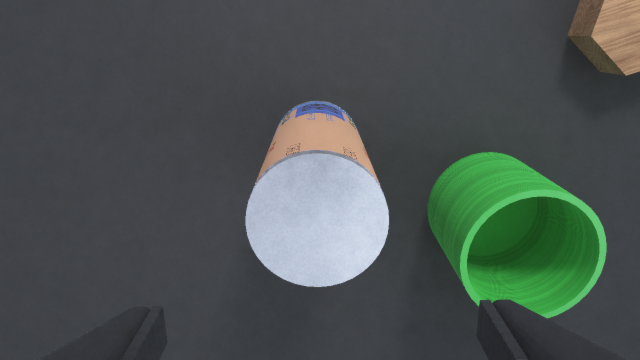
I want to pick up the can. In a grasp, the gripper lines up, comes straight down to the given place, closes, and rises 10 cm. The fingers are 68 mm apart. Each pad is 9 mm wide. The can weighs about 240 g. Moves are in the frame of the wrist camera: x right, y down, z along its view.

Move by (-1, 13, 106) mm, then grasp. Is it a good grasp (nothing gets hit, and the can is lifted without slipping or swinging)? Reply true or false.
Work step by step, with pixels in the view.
Open fingertips: (241, 281) and (396, 278)
Their height above the table: 110 mm
Way in: clear.
Between the pads: nothing. They close 5 mm to the side of it.
Answer: false
